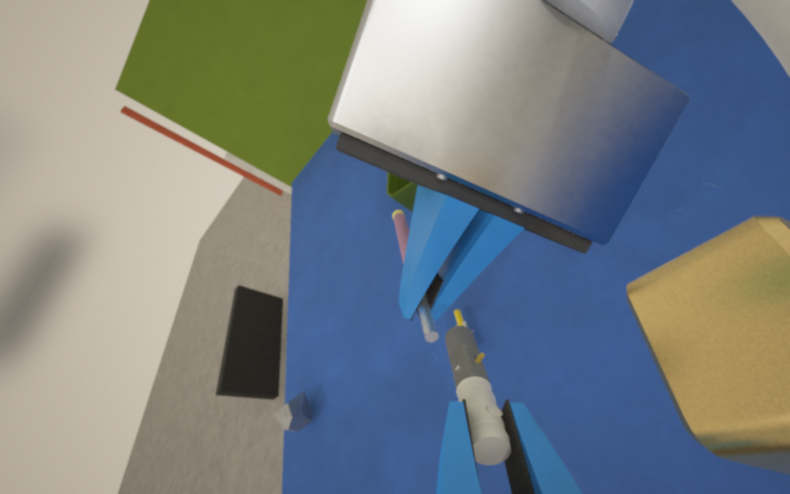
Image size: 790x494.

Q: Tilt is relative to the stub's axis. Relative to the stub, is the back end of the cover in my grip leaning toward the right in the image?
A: No

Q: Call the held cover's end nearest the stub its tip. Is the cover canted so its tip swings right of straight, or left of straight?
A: Right

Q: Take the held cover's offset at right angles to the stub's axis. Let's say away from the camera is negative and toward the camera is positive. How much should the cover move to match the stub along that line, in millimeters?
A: +3.3 mm

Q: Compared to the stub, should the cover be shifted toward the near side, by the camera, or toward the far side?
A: Toward the near side, 3.3 mm.

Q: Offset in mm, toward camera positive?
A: -3.3 mm

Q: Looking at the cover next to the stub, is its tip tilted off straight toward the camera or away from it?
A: Its tip is tilted off away from the camera.

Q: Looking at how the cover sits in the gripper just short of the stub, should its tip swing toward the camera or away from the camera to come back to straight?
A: Its tip should swing 6° toward the camera.

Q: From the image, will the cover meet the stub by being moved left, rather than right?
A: Yes

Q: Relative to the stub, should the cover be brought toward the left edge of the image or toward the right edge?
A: It should be brought toward the left edge.
